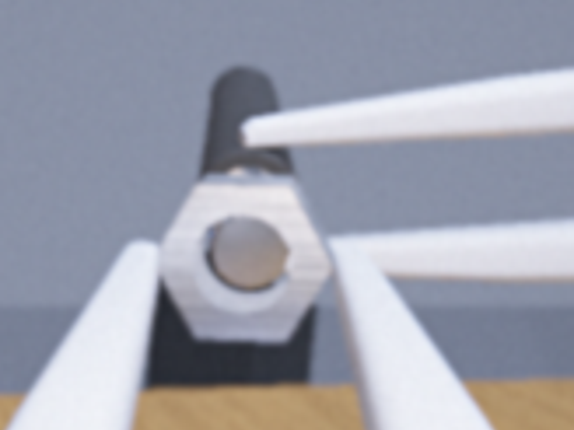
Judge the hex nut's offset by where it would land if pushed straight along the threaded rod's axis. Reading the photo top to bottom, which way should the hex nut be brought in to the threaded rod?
Toward the bottom
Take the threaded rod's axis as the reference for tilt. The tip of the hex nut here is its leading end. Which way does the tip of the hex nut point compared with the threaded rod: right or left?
Right
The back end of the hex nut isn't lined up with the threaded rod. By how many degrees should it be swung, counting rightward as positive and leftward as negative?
+6°
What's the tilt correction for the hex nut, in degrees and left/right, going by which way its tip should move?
6° left
